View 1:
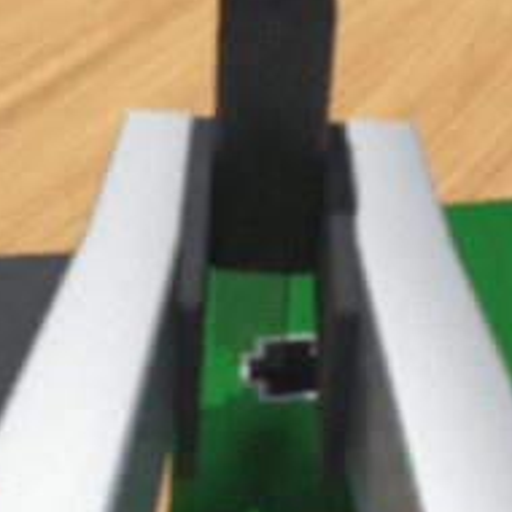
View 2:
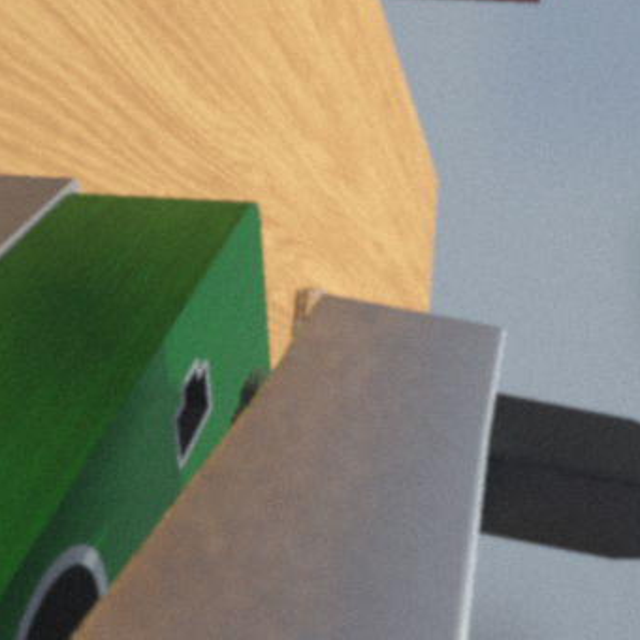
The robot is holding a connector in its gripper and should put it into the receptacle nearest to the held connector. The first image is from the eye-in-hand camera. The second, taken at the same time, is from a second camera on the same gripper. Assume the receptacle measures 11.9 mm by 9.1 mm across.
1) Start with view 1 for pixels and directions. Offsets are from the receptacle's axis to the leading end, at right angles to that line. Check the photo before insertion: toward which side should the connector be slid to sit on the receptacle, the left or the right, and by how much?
The right, 3.7 mm
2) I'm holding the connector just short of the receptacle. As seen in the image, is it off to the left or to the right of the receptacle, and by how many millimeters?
To the left, 3.7 mm
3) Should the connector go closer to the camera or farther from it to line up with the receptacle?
Farther
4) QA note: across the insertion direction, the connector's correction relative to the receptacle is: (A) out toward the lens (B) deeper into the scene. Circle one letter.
B
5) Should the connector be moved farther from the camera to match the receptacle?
Yes
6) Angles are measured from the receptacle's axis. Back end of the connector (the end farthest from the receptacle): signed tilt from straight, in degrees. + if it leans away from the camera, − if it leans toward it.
-3°
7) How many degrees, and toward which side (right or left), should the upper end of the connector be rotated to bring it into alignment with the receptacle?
7° to the left
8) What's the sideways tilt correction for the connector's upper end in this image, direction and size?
Left, 7°
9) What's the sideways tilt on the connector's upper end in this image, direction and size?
Right, 7°
